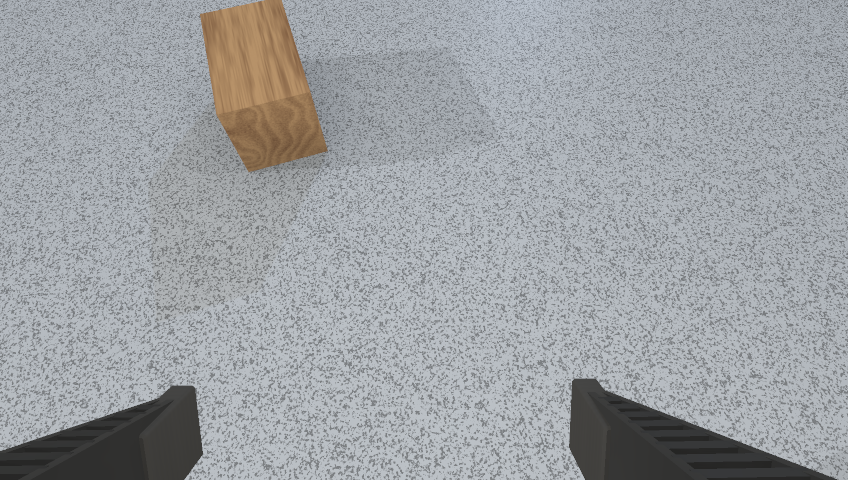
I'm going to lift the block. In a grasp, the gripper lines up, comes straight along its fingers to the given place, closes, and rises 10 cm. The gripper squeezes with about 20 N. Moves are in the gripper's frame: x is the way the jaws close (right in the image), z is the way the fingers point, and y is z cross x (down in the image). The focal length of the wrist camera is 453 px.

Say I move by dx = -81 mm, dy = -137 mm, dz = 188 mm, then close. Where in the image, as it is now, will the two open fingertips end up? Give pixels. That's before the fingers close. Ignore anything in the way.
[191, 21] and [338, 18]

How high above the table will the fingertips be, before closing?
34 mm

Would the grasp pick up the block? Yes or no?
Yes

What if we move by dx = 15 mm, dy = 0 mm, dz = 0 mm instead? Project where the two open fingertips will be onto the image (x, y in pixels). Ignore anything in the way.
[265, 419] and [635, 412]
